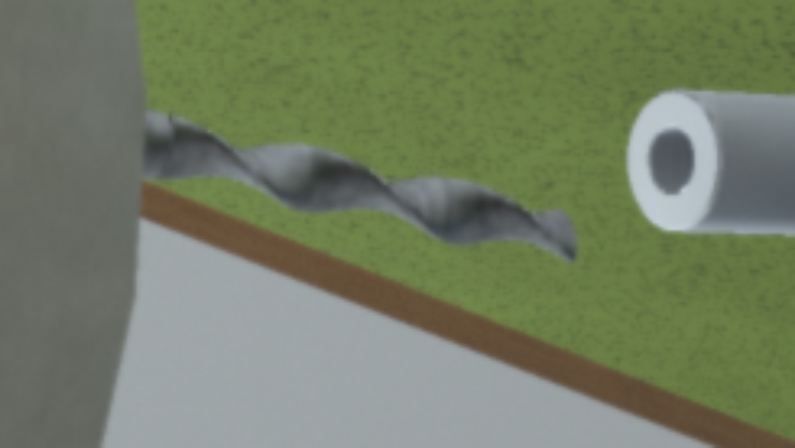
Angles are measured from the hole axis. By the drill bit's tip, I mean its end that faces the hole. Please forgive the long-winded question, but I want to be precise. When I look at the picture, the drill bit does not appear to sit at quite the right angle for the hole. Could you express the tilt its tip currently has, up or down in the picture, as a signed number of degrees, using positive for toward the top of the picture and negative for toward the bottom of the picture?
-9°
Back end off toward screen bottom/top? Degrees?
Toward screen top, 9°
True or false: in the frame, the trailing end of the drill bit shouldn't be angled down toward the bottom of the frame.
False
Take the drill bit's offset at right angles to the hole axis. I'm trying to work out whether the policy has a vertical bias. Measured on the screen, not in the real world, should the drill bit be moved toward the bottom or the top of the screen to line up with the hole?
Top
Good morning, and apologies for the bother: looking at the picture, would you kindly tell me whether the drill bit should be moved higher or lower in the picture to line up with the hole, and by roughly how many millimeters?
Higher, by 8.3 mm
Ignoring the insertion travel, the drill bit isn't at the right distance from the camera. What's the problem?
It's too close to the camera.
